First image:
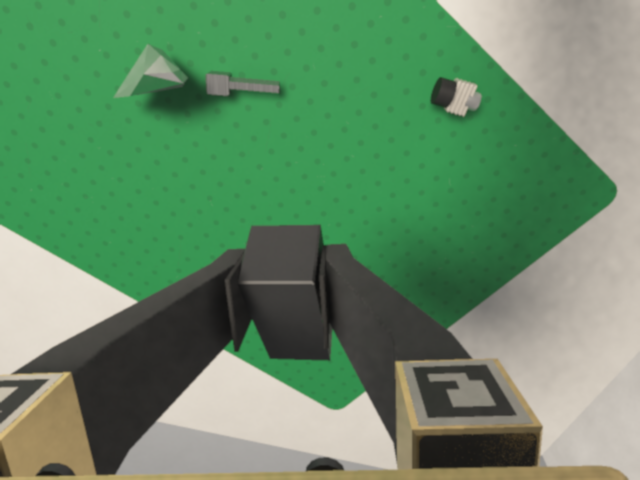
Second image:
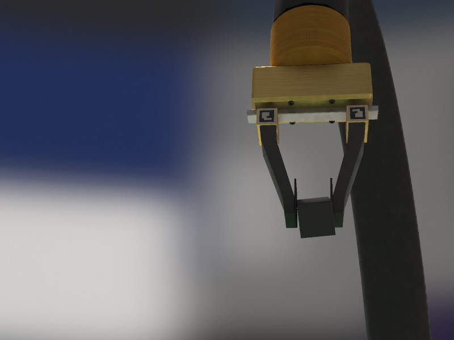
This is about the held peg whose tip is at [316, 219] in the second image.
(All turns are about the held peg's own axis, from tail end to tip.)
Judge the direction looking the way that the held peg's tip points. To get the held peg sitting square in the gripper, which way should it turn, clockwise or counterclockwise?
Counterclockwise
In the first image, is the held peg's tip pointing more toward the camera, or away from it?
Away
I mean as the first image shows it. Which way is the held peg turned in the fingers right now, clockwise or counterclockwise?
Clockwise
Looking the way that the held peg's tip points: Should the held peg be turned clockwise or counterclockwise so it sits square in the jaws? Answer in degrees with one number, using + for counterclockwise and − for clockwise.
5
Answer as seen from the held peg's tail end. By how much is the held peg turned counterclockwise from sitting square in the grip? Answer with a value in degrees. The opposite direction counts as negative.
-5
